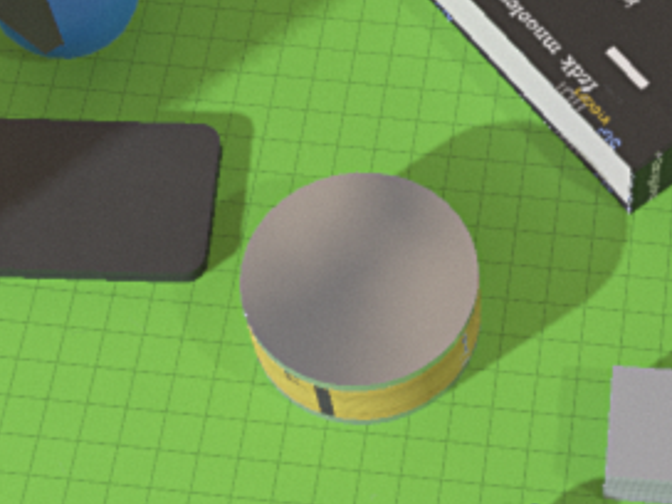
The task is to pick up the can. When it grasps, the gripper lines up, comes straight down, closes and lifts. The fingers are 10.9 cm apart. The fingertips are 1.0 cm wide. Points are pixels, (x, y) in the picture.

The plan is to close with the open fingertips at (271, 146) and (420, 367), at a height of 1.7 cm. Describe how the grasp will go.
A finger hits the can on the way in.
